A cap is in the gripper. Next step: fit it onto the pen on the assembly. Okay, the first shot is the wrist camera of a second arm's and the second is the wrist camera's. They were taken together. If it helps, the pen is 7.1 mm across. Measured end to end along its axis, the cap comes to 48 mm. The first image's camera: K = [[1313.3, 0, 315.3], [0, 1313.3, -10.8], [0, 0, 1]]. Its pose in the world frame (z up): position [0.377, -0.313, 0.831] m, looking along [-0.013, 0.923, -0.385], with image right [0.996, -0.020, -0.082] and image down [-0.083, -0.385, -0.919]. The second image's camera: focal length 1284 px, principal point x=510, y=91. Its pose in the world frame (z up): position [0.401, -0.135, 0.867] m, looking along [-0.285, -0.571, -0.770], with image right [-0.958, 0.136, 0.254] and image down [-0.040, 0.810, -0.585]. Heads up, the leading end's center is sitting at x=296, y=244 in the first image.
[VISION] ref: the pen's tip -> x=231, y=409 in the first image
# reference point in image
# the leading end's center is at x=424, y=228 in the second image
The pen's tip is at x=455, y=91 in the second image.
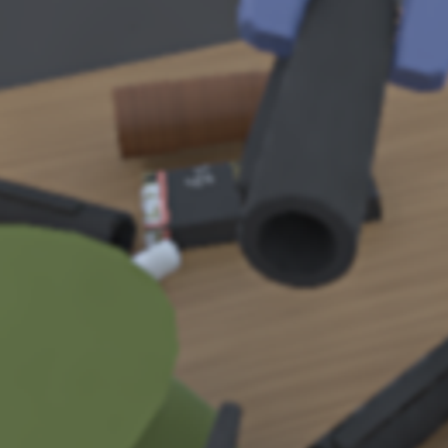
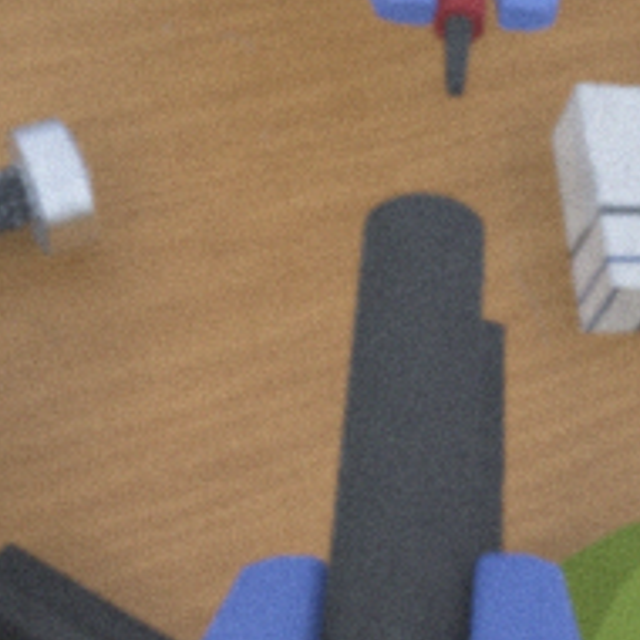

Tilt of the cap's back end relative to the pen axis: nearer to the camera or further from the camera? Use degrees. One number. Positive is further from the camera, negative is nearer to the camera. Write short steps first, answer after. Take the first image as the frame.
Leading end at x=296, y=244
30 mm back along its center line: x=335, y=85
If it were straight, that would be at x=337, y=76
The difference has a component of 9.3 px further from the camera
At about 6.73 px/mm, that's 9.3 / 6.73 = 1.4 mm
Its back end leans asin(1.4 / 30) = 3° that way, so its leading end points nearer to the camera
Answer: 3
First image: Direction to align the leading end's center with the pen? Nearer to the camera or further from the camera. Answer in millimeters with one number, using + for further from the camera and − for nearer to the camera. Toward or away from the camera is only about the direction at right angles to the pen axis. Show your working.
The first image: leading end at x=296, y=244, pen at x=231, y=409
The second image: leading end at x=424, y=228, pen at x=455, y=91
Let g be the gap along the axis, d the offset away from the first image's camera, and s the offset to the right in the first image
s ≈ 2.2 mm
In the first image it looks 17.0 mm out along the axis: 0.77 g - 0.64 d + 0.01 s = 17.0
In the second image it looks 14.1 mm out along the axis: 0.71 g + 0.7 d + 0.08 s = 14.1
Solving: g = 20.9 mm, d = -1.3 mm
Answer: 1.3
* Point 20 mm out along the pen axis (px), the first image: x=271, y=255
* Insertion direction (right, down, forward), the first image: [-0.15, 0.51, -0.85]
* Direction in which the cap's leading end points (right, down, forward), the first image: [-0.14, 0.47, -0.87]
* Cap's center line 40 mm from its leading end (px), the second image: x=398, y=629
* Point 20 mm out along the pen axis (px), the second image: x=447, y=228
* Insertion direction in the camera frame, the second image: [0.01, -0.71, 0.71]
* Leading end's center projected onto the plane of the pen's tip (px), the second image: x=434, y=83
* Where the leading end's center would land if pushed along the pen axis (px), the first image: x=257, y=405
